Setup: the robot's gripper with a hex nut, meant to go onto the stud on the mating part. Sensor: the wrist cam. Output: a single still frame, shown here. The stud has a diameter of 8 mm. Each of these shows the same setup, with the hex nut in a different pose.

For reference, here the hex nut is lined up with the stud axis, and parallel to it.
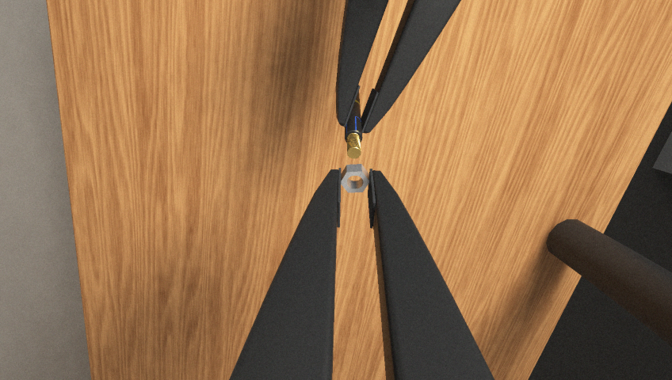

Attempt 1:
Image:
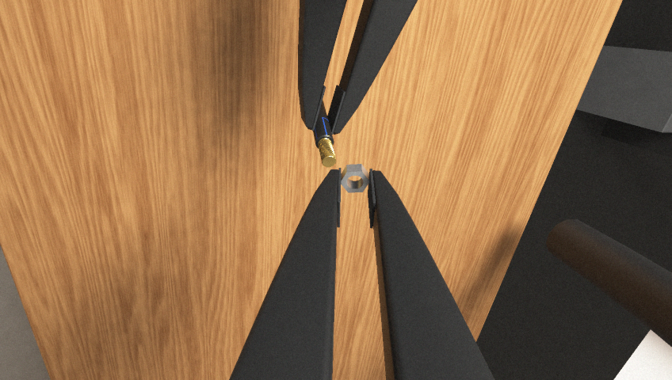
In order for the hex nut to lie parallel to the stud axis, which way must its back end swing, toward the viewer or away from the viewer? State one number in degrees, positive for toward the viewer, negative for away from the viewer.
-8
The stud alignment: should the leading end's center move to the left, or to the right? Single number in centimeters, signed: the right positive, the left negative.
-1.11
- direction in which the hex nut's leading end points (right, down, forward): [0.02, -0.62, 0.78]

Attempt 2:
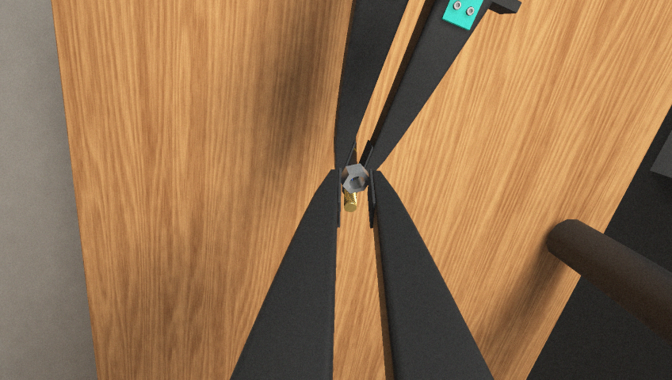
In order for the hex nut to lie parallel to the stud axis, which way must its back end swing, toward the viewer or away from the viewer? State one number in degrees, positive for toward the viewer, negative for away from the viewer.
+5
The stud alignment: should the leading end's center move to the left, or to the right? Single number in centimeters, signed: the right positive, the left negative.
-0.19
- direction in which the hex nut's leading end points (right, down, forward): [-0.23, -0.67, 0.70]
